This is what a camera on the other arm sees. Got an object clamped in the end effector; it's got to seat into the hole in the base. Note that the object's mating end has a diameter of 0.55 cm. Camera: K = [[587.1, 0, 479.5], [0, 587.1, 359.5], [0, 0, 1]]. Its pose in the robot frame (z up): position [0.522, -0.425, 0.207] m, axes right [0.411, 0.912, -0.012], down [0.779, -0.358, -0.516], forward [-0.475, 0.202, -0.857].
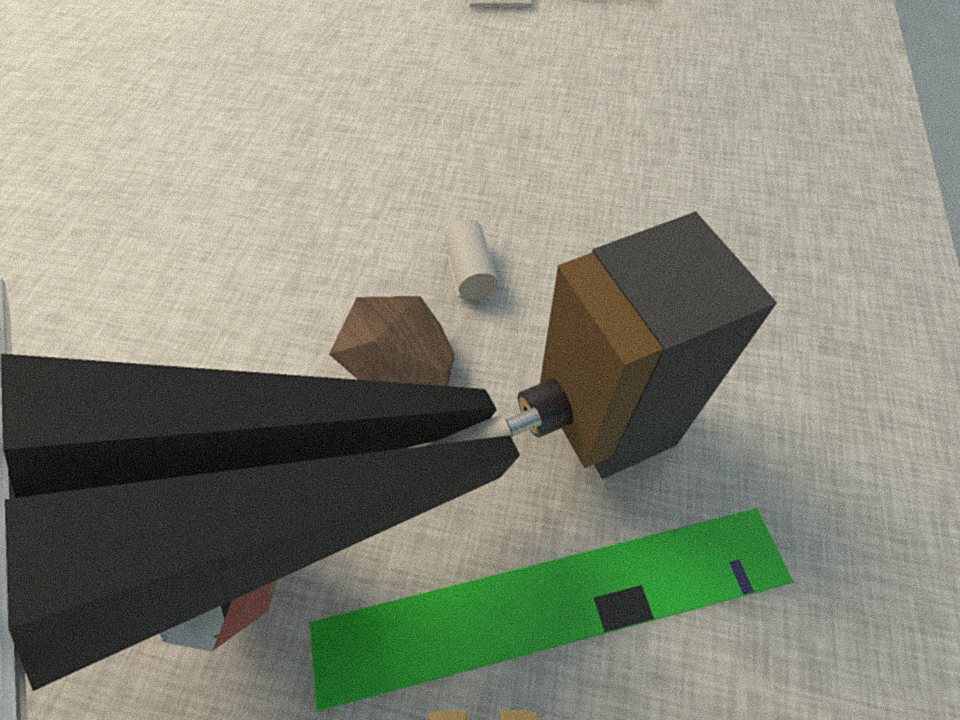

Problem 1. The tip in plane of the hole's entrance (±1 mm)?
yes
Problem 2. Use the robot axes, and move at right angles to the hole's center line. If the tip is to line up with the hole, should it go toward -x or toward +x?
-x
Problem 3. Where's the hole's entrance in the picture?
(528, 415)
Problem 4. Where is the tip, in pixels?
(539, 415)
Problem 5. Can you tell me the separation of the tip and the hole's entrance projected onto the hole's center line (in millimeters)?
0.2 mm
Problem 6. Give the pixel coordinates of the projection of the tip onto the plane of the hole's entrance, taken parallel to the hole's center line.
(540, 414)
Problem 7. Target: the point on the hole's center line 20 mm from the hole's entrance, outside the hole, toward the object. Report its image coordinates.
(471, 439)
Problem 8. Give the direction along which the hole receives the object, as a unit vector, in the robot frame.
[0.00, 1.00, 0.00]
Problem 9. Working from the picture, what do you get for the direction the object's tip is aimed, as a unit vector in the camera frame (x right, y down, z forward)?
[0.91, -0.36, 0.20]
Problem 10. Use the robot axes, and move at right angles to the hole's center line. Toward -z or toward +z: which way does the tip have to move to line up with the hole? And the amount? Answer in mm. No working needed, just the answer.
-z, 12.3 mm
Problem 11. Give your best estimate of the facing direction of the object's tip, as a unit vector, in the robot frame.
[0.00, 1.00, 0.01]
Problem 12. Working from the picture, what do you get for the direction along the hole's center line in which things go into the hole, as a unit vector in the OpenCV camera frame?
[0.91, -0.36, 0.20]
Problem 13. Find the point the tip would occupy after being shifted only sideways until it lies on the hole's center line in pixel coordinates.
(527, 415)
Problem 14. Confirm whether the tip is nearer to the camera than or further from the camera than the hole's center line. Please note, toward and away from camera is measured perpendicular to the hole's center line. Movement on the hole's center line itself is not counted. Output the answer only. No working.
nearer
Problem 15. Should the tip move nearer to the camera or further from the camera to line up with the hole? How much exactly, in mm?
further, 13.7 mm
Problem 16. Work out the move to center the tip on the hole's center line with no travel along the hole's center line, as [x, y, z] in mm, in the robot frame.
[-6.4, 0.0, -12.3]
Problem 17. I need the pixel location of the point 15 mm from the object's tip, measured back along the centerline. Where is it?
(493, 434)
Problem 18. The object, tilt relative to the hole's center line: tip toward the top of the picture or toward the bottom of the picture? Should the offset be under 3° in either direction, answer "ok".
ok
